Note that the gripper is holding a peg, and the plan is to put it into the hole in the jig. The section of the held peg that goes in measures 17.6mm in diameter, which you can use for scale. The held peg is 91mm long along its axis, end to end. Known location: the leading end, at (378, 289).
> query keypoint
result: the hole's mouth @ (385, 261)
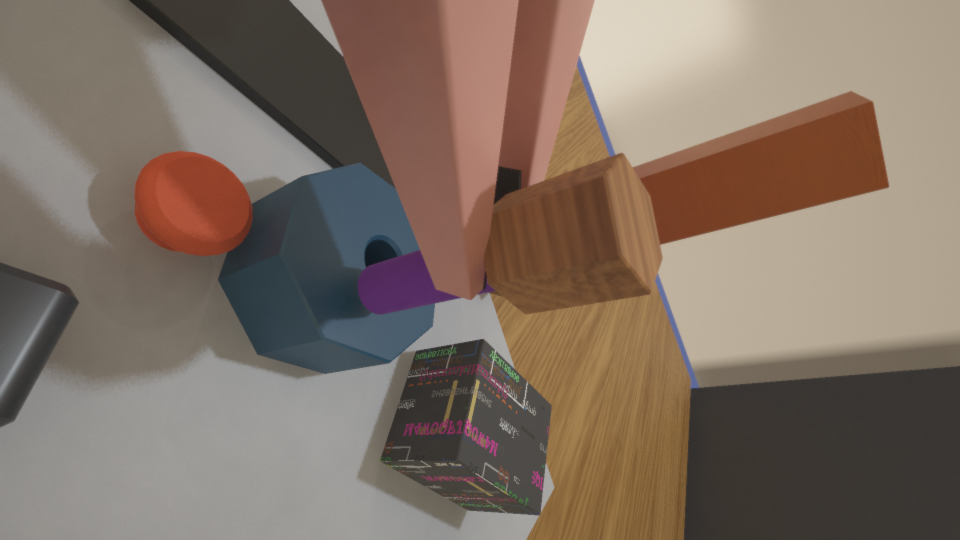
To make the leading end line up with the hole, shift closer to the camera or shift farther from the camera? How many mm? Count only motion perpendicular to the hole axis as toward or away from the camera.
Farther, 15.4 mm
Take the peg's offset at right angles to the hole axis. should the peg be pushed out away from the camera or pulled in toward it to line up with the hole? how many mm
pushed out away from the camera, 15.4 mm
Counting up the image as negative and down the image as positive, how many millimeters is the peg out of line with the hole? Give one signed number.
+8.8 mm
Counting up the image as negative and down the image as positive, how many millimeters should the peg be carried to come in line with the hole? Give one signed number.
-8.8 mm
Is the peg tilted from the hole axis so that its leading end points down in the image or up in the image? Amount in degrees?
Up, 0.9°
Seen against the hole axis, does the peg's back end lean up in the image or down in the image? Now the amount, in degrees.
Down, 0.9°
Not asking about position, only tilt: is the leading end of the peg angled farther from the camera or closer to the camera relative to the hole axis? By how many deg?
Farther, 4.8°
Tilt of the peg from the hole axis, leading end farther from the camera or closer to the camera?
Farther
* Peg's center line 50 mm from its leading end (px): (493, 259)
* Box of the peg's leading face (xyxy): [357, 264, 398, 314]
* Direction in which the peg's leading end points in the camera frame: [-0.78, 0.19, 0.60]
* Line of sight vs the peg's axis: 40.3°
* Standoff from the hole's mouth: 7.5 mm
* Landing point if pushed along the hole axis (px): (364, 293)
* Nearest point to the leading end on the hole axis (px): (399, 256)
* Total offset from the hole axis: 17.8 mm
